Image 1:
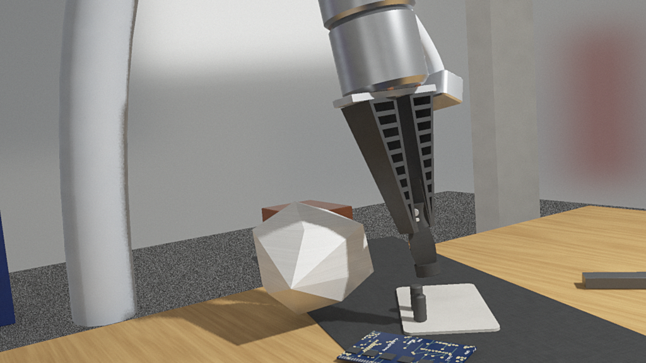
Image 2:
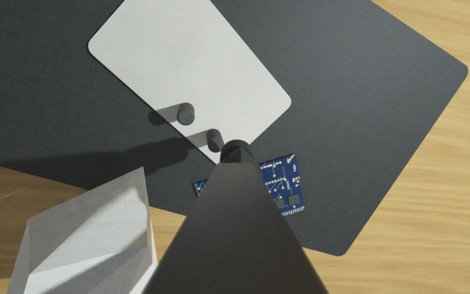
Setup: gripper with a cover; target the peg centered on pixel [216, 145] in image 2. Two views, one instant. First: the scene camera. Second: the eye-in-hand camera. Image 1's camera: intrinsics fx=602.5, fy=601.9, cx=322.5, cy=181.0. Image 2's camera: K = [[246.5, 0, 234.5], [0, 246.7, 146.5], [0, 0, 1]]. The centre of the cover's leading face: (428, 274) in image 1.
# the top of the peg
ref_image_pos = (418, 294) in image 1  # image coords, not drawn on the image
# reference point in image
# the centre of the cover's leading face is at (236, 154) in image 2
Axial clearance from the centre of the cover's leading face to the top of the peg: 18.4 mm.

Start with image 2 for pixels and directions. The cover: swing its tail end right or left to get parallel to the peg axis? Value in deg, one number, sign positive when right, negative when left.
10
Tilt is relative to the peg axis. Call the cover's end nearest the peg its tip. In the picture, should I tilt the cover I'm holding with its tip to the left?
Yes
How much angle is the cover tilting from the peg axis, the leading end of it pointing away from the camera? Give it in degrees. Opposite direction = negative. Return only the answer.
0
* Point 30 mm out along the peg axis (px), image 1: (416, 258)
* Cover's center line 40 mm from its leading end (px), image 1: (417, 225)
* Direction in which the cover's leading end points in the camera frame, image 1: [0.22, 0.97, 0.03]
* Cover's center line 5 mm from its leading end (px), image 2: (236, 158)
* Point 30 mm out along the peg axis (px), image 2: (221, 164)
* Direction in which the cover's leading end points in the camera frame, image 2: [0.00, -0.40, 0.92]
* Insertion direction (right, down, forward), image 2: [-0.16, -0.35, 0.92]
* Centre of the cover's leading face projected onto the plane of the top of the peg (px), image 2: (232, 143)
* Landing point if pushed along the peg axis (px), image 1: (429, 296)
